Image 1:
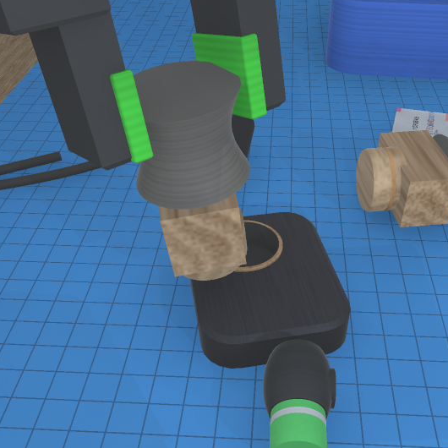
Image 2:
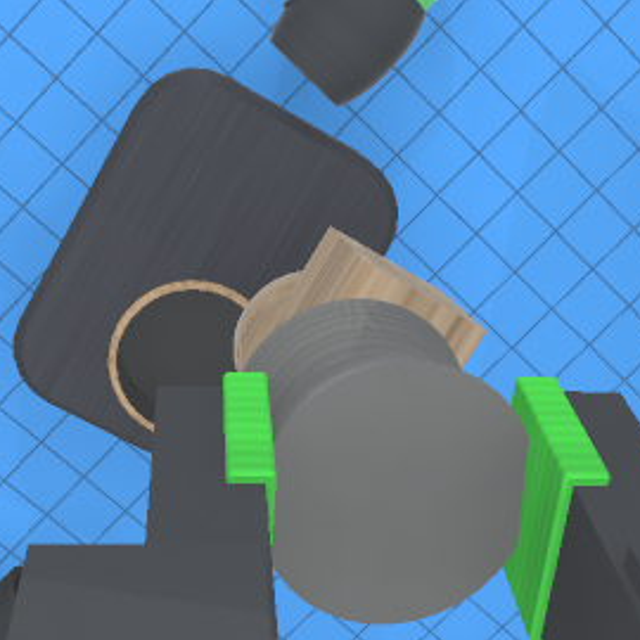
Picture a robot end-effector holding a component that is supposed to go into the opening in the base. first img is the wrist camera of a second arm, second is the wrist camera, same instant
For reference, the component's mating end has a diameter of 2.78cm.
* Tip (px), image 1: (209, 254)
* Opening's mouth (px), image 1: (242, 243)
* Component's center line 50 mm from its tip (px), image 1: (183, 127)
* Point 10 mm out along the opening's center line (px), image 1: (242, 222)
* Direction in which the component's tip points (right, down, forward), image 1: [0.09, 0.69, 0.72]
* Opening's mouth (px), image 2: (192, 363)
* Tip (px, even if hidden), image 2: (308, 342)
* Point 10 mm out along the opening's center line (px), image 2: (192, 380)
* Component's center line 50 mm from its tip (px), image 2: (376, 458)
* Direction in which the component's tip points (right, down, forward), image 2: [-0.17, -0.26, 0.95]
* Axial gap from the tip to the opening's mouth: 10 mm
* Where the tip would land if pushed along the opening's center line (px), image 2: (304, 327)
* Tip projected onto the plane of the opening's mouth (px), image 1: (210, 274)

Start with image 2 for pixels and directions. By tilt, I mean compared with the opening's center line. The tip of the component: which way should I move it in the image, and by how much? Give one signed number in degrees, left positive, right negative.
-5.3°

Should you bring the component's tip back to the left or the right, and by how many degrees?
The right, 5.3°

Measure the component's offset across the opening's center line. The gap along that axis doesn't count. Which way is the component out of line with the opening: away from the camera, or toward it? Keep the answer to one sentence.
It is out of line toward the camera.

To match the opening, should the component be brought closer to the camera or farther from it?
Farther

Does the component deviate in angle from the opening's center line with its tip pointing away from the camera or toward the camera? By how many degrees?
Toward, 1.8°

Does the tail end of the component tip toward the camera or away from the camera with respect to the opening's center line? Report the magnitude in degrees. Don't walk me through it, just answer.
Away, 1.8°

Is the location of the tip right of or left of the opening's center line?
Right

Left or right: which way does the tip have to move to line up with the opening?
Left
